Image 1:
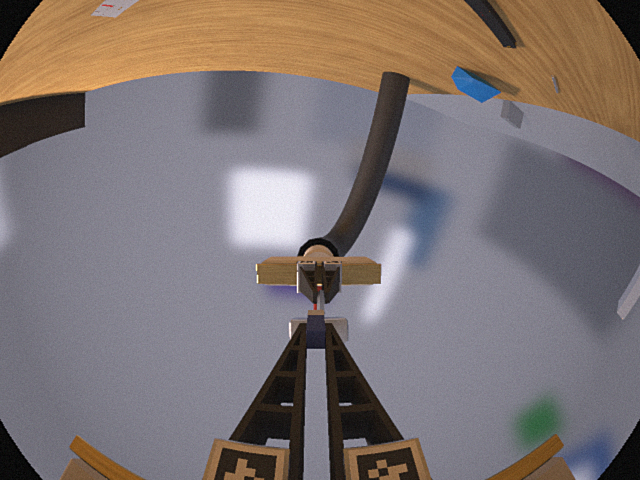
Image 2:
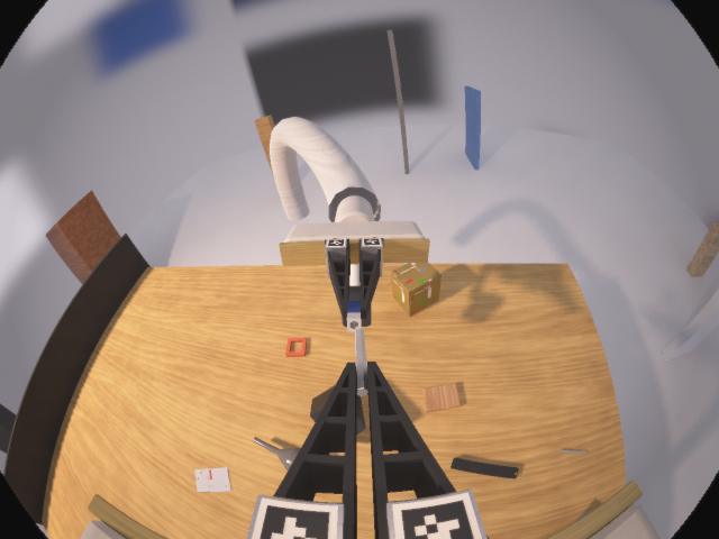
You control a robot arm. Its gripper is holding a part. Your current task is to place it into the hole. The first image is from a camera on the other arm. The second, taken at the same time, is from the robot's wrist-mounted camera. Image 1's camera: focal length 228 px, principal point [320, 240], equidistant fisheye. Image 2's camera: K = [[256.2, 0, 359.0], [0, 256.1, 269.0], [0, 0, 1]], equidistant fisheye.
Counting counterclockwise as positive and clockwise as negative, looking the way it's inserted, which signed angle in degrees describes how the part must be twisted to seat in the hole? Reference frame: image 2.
14°

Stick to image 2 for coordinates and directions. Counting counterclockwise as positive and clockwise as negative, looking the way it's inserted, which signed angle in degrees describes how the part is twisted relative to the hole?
-14°

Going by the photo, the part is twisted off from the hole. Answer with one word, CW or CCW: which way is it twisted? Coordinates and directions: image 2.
CW

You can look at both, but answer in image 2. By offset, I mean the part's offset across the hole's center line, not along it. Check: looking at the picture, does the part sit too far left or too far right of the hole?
Too far right

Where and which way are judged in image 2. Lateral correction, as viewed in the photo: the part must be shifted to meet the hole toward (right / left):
Left

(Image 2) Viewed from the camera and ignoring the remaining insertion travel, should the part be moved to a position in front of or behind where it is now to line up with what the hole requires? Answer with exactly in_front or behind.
behind

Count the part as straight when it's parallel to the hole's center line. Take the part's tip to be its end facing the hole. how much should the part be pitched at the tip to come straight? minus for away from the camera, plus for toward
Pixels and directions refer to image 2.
+2°

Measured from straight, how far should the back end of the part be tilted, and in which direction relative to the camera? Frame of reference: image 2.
2°, away from the camera
